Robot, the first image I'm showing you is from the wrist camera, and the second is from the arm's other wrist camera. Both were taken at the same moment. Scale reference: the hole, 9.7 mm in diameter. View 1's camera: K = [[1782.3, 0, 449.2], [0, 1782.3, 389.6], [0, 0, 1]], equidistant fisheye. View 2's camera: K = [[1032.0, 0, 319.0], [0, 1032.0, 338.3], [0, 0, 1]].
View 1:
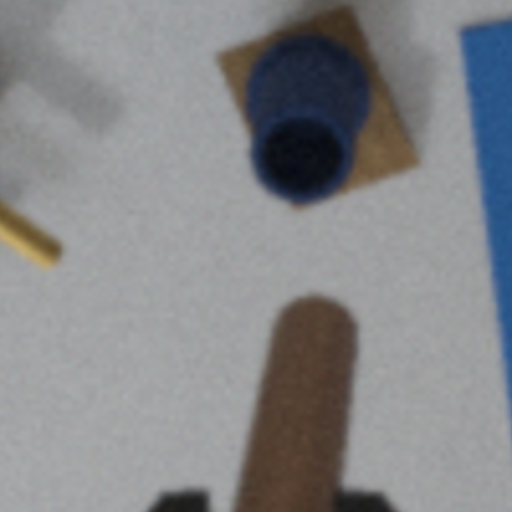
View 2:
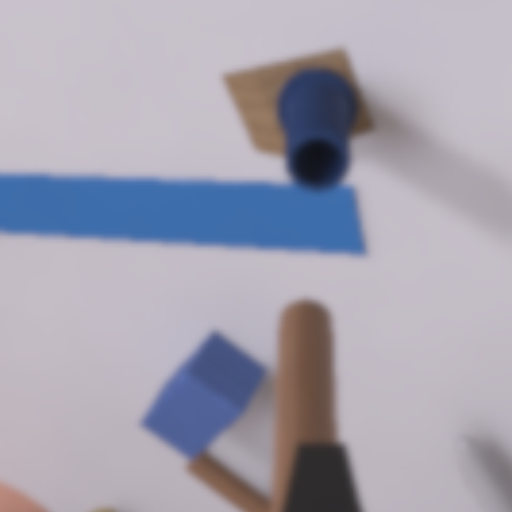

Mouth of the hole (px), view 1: (302, 155)
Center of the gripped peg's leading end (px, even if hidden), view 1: (315, 333)
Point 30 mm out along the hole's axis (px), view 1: (292, 246)
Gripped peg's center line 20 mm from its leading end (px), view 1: (299, 428)
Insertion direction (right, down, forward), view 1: [-0.05, -0.43, 0.90]
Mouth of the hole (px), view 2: (317, 162)
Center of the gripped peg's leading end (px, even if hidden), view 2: (305, 321)
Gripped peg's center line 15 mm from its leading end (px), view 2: (305, 379)
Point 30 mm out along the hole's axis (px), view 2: (318, 245)
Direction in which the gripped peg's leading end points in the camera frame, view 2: [-0.01, -0.55, 0.84]
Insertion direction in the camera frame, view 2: [-0.01, -0.59, 0.81]
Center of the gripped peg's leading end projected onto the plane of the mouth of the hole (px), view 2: (307, 175)
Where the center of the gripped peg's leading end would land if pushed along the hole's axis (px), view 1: (325, 171)
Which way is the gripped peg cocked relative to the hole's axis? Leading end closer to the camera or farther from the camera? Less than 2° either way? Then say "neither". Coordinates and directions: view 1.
neither
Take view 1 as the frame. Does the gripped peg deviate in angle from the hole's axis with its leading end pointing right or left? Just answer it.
Right
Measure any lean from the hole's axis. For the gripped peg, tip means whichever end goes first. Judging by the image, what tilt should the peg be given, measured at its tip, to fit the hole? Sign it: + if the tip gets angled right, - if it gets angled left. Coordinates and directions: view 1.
-2.6°
